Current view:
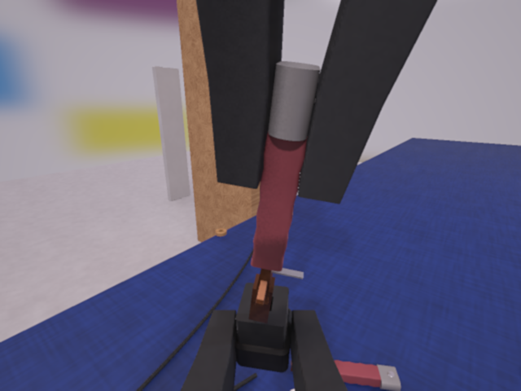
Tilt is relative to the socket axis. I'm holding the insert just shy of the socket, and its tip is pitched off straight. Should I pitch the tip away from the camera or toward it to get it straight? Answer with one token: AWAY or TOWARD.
TOWARD

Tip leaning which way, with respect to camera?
Away from the camera.

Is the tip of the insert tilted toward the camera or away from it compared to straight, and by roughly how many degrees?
Away from the camera, 2°

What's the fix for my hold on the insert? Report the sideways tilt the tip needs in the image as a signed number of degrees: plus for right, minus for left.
8°

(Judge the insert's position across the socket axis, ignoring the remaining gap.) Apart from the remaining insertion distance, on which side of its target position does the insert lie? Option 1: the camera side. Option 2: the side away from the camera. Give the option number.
1

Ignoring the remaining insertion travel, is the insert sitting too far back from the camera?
No.

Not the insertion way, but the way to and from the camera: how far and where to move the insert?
6 mm farther from the camera

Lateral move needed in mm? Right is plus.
2 mm
